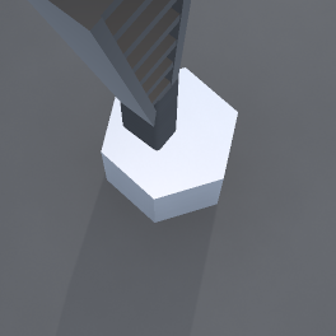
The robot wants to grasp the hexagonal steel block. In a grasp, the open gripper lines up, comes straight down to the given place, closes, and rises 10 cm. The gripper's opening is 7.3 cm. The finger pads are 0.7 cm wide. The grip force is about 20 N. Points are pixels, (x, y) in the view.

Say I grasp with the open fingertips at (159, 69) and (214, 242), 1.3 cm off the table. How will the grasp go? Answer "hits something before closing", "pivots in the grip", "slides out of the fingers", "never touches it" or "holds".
holds
